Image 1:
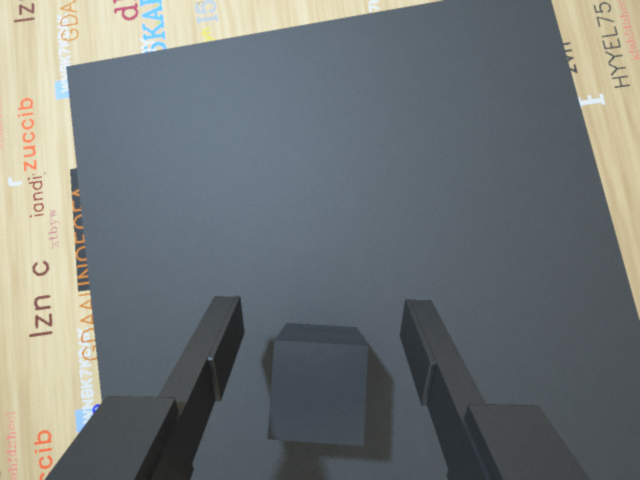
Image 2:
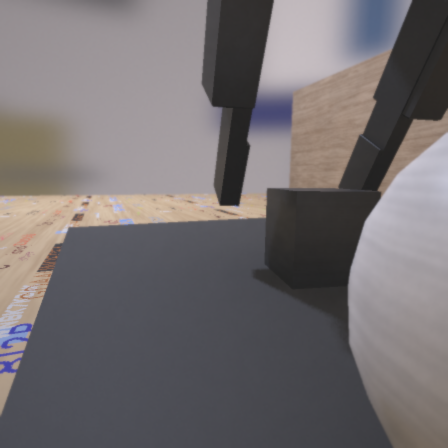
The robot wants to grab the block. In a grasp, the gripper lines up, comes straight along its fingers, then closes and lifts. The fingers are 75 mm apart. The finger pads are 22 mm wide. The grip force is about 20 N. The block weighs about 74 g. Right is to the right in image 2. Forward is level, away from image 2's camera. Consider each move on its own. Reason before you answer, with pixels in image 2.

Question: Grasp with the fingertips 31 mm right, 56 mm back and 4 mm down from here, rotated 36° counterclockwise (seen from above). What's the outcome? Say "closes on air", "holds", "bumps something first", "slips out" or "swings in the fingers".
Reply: Open fingertips: (361, 221) and (406, 207)
Their height above the table: 36 mm
Way in: clear.
The fingers overlap it by 5 mm from their tips.
They meet a corner or a slope.
That's too steep for friction to hold.
Answer: slips out

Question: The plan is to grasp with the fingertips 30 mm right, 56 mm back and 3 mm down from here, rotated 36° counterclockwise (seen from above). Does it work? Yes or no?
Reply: Open fingertips: (360, 218) and (405, 205)
Their height above the table: 37 mm
Way in: clear.
The fingers overlap it by 4 mm from their tips.
They meet a corner or a slope.
That's too steep for friction to hold.
Answer: No

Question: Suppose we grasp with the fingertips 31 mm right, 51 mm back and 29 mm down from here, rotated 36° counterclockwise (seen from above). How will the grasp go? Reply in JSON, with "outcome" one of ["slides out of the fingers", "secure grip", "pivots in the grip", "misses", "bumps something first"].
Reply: Open fingertips: (350, 284) and (396, 251)
Their height above the table: 11 mm
Way in: clear.
The fingers overlap it by 15 mm from their tips.
They meet a corner or a slope.
That's too steep for friction to hold.
Answer: {"outcome": "slides out of the fingers"}

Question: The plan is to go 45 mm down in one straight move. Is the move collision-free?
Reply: Path of the gripper's tip: (292, 196) to (289, 266)
Height above the table: 40 mm to -5 mm
After 35 mm, a finger hits the table at (237, 265).
Answer: No.

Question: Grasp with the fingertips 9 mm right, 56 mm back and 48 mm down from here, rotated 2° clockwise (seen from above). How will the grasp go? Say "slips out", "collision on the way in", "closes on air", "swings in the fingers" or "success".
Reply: Open fingertips: (258, 311) and (403, 300)
Their height above the table: -8 mm
Way in: a finger hits the table at (270, 310).
Answer: collision on the way in

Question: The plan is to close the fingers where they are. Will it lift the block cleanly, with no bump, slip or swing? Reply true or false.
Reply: Open fingertips: (235, 196) and (345, 196)
Their height above the table: 40 mm
Way in: clear.
The fingers overlap it by 13 mm from their tips.
Width at the pads: 41 mm
Once gripped, the pads press on it head-on.
Weight: about 74 g
Center of mass: (315, 232)
The pads can hold that.
Answer: true
